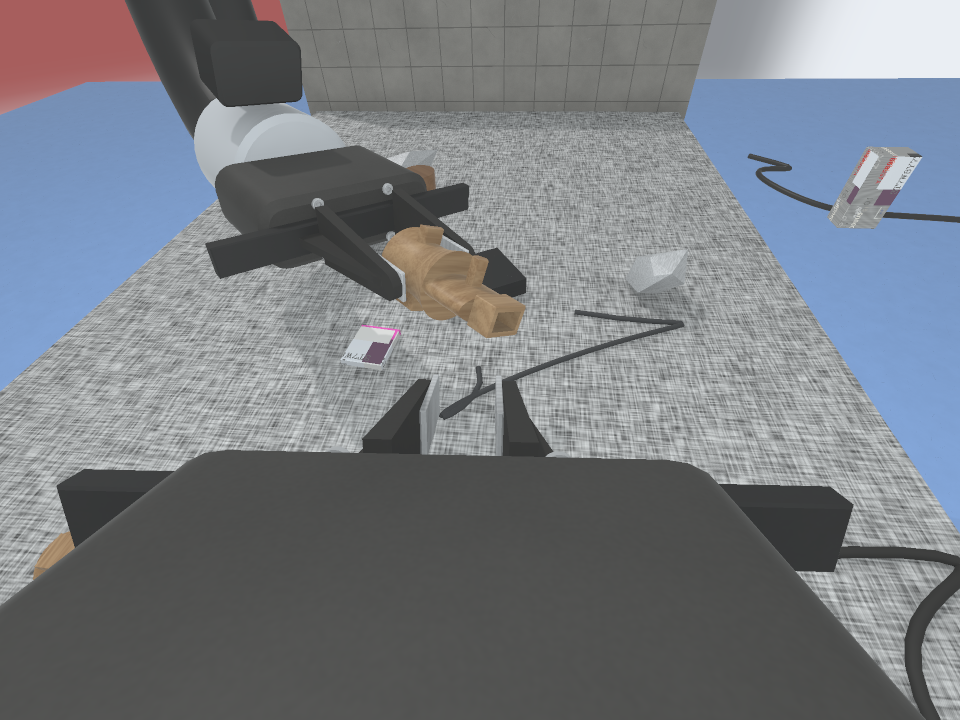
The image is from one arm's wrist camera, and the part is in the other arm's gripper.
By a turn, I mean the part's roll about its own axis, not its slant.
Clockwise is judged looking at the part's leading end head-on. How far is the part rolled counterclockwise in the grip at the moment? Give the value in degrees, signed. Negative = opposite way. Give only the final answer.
-19
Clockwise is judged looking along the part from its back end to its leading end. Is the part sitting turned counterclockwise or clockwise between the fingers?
Counterclockwise
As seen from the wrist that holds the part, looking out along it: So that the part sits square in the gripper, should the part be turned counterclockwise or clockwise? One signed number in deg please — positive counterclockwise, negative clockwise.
-19
